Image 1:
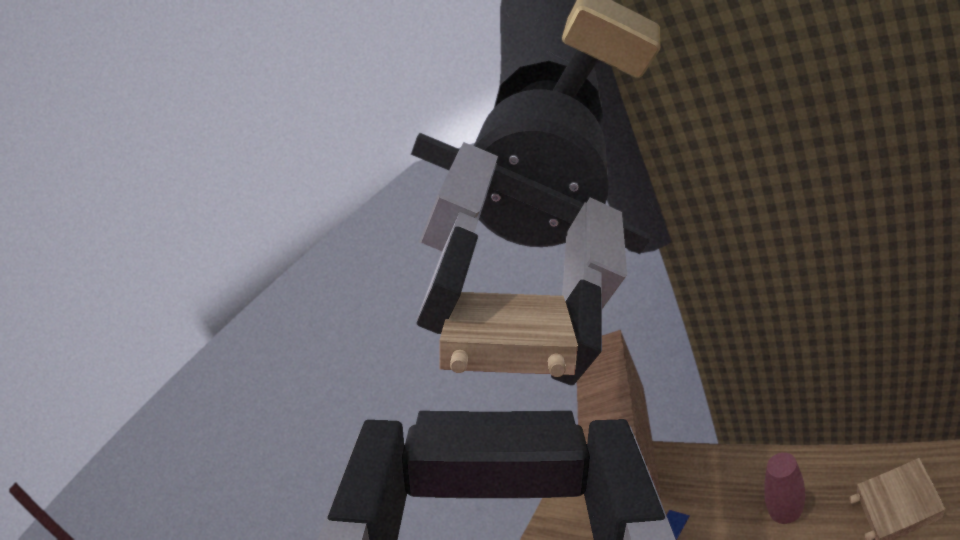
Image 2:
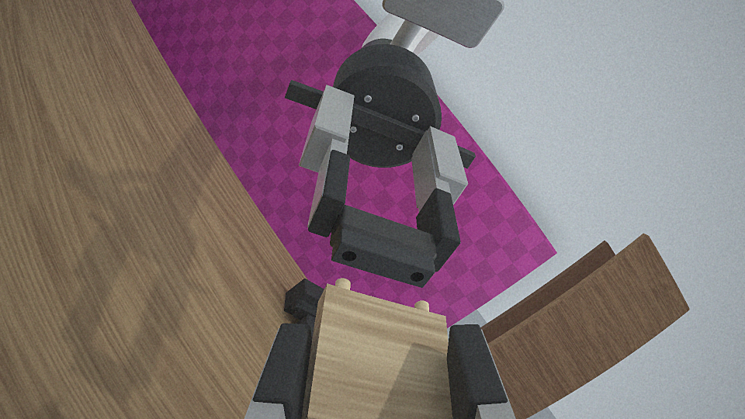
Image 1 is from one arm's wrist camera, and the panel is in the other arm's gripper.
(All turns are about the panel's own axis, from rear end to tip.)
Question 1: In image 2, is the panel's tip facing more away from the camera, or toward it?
Away

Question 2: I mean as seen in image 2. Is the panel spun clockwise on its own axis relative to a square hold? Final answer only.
Yes
